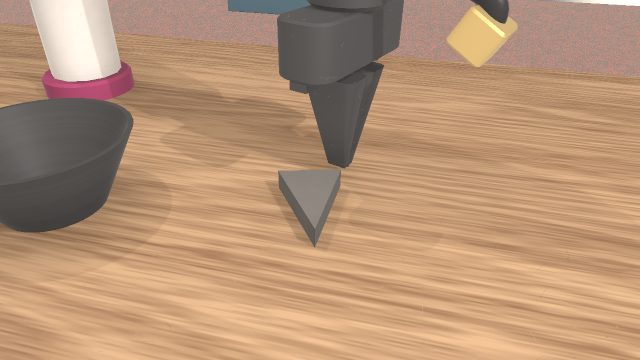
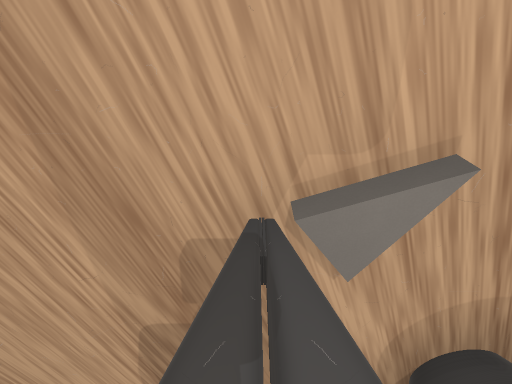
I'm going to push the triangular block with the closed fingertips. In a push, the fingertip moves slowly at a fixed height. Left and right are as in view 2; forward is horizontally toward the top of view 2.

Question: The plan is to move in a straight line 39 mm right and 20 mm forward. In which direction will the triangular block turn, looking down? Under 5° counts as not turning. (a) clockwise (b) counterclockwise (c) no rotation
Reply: a

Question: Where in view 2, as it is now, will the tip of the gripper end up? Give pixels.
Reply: (356, 191)

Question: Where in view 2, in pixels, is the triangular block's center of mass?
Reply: (363, 218)

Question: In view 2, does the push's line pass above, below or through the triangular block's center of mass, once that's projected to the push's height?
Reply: Above it
